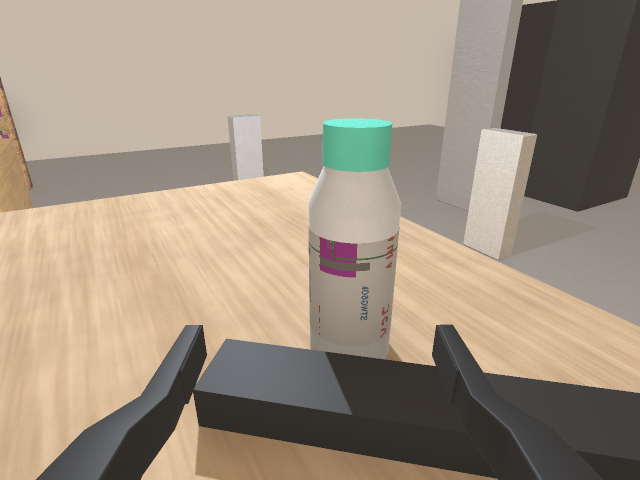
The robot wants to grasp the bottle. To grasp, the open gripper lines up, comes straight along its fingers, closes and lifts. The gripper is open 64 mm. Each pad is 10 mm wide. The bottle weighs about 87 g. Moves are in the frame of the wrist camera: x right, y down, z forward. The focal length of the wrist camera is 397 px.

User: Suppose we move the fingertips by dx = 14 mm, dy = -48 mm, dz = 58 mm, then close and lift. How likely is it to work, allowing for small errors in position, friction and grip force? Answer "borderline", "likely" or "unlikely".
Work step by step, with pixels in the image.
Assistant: Open fingertips: (276, 193) and (426, 193)
Their height above the table: 82 mm
Way in: clear.
The fingers overlap it by 17 mm from their tips.
Width at the pads: 38 mm
Once gripped, the pads press on it about 10° from head-on.
Weight: about 87 g
Center of mass: (352, 259)
The pads can hold that.
Answer: likely

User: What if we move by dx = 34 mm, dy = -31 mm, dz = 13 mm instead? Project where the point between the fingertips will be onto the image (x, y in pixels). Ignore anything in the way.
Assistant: (429, 232)

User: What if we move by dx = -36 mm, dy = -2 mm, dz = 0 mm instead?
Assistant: (190, 332)
